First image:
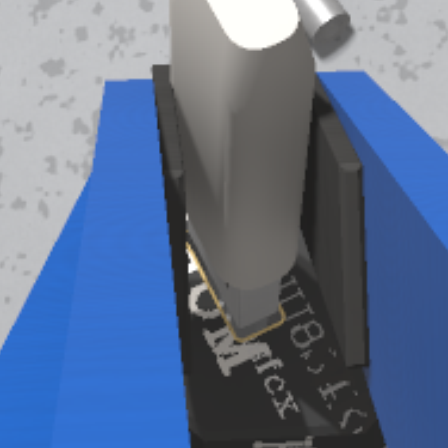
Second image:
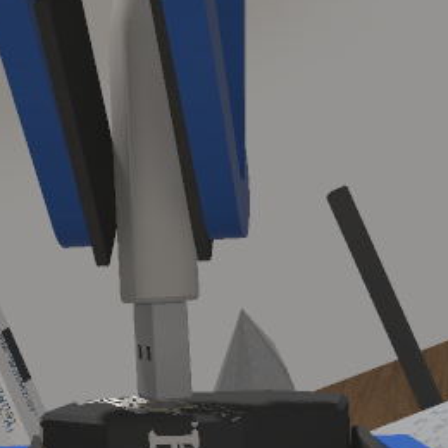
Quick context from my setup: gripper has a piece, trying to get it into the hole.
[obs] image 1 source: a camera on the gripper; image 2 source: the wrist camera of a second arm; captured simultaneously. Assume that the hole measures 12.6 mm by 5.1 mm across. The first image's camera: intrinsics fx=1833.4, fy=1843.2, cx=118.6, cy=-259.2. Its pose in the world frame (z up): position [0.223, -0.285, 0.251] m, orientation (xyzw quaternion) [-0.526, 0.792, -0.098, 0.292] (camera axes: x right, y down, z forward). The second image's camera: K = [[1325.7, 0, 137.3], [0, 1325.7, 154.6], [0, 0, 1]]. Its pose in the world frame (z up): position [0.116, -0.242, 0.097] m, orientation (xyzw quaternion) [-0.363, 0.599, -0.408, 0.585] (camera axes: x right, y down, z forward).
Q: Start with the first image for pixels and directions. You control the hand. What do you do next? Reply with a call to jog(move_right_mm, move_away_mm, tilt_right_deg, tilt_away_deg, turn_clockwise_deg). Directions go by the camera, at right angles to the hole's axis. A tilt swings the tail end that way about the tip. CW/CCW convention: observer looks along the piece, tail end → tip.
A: jog(0.1, -0.2, 0, 0, 0)
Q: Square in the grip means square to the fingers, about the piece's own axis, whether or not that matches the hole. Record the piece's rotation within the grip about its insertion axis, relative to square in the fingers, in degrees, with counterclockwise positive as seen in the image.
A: +23.0°
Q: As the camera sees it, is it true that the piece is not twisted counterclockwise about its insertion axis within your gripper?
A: No
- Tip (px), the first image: [231, 269]
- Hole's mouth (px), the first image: [232, 275]
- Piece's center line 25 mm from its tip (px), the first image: [236, 154]
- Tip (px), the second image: [164, 397]
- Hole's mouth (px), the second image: [165, 405]
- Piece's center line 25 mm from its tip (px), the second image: [153, 200]
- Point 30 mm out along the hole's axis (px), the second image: [153, 168]
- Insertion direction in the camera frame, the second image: [0.05, 0.99, -0.11]
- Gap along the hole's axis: 1.0 mm
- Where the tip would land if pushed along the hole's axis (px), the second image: [164, 405]
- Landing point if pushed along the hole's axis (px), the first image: [231, 273]
